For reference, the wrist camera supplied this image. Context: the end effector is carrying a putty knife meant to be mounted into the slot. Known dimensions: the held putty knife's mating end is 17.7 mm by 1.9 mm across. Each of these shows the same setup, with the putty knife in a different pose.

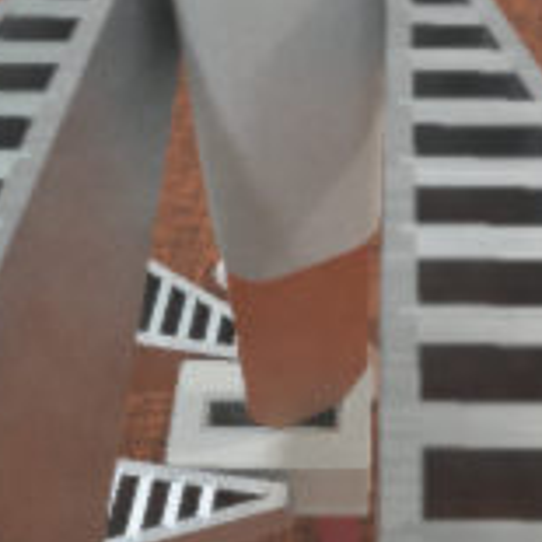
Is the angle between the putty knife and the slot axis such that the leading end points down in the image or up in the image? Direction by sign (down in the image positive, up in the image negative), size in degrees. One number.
10
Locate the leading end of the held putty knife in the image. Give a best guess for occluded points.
(309,413)

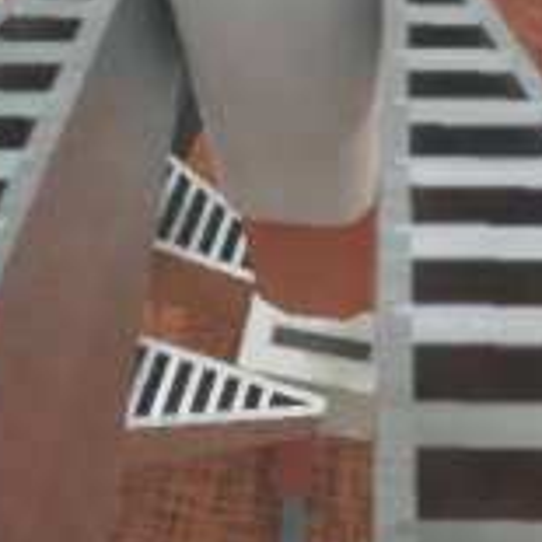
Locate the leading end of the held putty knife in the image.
(317,315)
